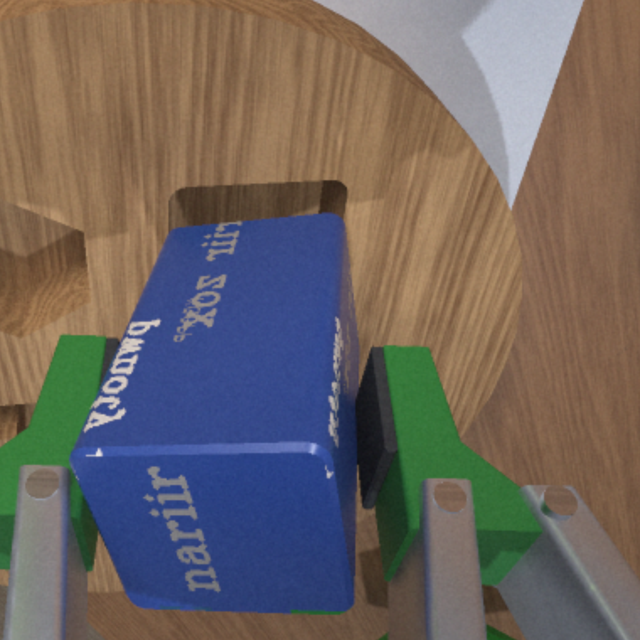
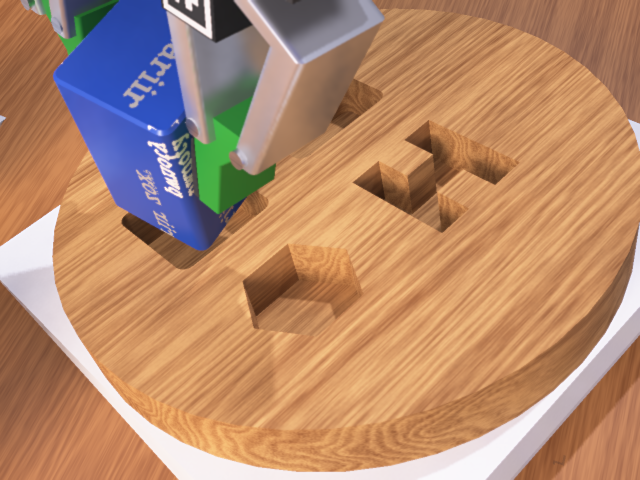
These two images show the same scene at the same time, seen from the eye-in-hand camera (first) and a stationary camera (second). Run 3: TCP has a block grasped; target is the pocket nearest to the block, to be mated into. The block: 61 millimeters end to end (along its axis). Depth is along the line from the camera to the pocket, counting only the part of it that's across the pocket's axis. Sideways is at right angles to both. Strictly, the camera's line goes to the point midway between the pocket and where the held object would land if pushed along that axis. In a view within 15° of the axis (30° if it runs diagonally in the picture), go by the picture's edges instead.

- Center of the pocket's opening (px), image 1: (254, 258)
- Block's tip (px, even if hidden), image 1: (265, 294)
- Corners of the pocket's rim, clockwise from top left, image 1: (167, 187), (350, 179), (326, 316), (169, 328)
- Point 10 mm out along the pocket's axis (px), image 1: (263, 288)
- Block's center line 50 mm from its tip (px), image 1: (228, 480)
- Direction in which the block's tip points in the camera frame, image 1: [0.16, -0.58, 0.80]
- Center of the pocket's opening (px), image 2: (194, 211)
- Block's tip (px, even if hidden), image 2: (190, 185)
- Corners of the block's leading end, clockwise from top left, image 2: (178, 123), (265, 168), (204, 252), (114, 202)
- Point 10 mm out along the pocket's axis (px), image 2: (184, 188)
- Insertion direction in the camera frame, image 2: [0.18, 0.67, 0.72]
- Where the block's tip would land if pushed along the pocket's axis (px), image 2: (199, 205)
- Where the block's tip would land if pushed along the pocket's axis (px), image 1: (257, 268)

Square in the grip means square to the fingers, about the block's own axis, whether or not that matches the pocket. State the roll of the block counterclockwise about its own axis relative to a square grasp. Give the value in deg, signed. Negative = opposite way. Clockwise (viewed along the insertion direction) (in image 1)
13

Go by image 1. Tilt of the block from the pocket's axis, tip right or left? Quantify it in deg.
Right, 15°

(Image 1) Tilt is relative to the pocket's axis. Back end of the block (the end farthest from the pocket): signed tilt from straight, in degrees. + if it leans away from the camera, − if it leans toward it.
-10°

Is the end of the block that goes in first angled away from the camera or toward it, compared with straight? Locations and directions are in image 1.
away

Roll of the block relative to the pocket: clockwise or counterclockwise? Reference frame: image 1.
Counterclockwise

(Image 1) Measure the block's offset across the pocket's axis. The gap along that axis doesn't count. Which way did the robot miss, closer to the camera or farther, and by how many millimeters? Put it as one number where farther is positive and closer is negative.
+2.9 mm

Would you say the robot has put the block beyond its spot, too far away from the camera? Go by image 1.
Yes
